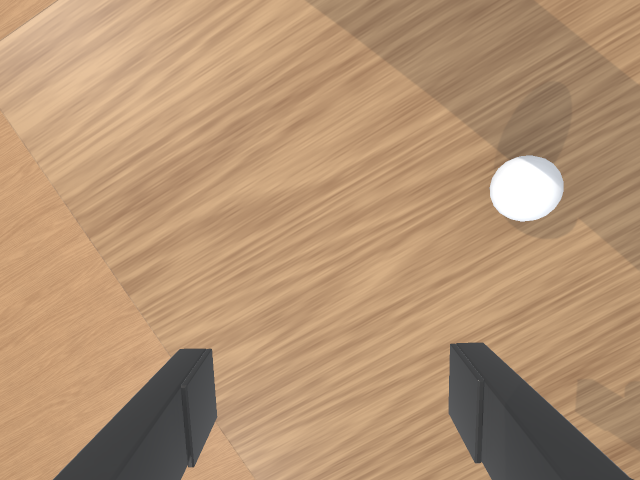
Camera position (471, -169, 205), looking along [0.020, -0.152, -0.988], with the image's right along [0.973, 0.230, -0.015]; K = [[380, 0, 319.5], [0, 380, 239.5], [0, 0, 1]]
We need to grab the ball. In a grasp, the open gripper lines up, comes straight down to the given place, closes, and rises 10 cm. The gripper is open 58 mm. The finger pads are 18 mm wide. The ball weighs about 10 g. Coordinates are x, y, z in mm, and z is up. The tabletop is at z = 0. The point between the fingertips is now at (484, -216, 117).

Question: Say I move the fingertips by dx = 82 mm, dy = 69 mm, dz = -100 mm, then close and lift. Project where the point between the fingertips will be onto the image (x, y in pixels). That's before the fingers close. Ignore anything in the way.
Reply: (526, 181)

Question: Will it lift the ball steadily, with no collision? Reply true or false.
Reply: true

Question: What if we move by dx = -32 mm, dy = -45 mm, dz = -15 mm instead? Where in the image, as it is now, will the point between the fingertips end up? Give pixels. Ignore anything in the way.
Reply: (191, 467)

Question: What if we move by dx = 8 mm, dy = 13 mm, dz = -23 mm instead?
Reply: (364, 308)
